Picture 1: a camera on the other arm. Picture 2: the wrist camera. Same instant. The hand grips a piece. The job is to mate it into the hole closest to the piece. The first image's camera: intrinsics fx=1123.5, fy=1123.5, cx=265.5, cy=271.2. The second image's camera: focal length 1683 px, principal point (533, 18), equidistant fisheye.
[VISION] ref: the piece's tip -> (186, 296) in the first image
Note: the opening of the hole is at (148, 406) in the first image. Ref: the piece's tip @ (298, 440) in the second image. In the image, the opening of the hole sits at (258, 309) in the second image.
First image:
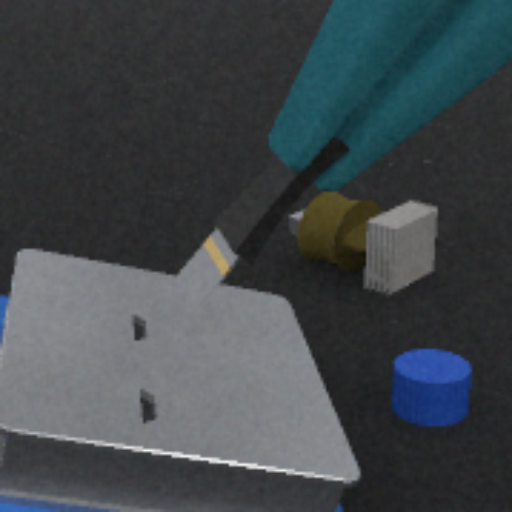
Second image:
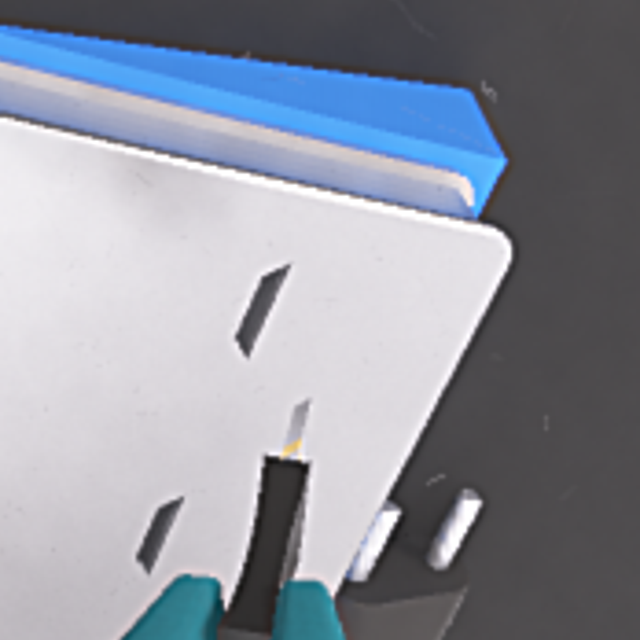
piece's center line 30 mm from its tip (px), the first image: (283, 181)
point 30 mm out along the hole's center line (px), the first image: (181, 273)
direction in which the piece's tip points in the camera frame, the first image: [-0.64, 0.74, 0.21]
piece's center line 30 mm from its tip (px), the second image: (260, 600)
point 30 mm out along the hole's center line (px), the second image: (329, 467)
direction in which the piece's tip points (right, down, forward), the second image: [0.00, -0.29, 0.96]
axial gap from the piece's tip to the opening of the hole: 25 mm
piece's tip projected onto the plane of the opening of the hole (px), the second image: (241, 309)
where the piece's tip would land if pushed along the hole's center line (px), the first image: (158, 407)

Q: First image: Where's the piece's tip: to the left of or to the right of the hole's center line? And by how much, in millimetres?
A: right, 2 mm

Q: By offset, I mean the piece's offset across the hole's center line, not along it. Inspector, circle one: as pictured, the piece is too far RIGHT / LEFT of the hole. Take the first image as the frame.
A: Right

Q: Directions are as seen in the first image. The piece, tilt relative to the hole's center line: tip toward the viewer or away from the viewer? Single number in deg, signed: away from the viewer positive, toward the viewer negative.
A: -4

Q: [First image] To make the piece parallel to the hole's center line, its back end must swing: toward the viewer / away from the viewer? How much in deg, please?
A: toward, 4°

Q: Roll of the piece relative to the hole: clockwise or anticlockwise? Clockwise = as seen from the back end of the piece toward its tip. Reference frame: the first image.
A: anticlockwise

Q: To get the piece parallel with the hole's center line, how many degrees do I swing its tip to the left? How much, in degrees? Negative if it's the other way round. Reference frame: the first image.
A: -25
